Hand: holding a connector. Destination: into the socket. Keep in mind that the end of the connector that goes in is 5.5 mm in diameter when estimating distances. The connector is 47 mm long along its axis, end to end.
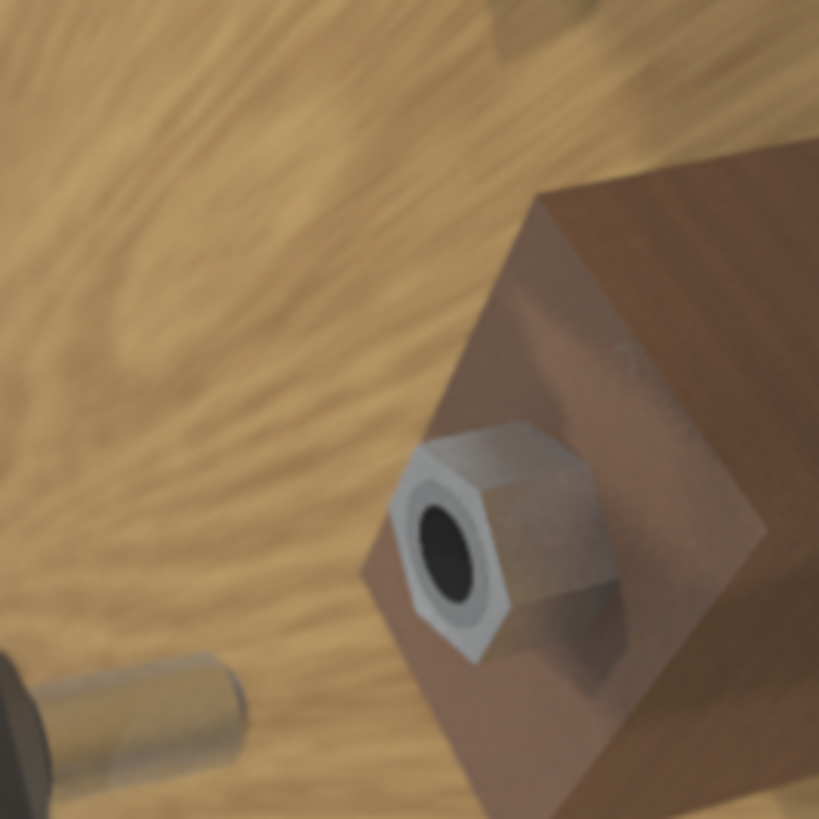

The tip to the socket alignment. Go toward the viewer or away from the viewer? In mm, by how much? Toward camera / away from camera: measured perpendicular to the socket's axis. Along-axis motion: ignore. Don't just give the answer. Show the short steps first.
Tip at [232, 705], socket at [446, 553]
Gap along the axis ≈ 18.7 mm
Pushed straight in, it lands at [570, 614]
Its miss has a component of 100.1 px toward the viewer
Scale that way ≈ 9.29 px/mm
Offset = 100.1 / 9.29 = 10.8 mm
Final answer: 10.8 mm away

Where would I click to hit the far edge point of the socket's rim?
[423, 560]

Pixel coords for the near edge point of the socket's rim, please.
[469, 546]

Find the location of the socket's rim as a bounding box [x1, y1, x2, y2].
[419, 504, 474, 603]

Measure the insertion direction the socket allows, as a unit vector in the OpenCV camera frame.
[0.95, -0.19, 0.25]

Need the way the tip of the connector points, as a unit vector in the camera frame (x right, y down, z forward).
[0.96, -0.13, 0.27]

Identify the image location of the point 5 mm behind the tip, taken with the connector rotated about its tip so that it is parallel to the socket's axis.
[135, 731]

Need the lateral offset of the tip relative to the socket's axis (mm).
11.7
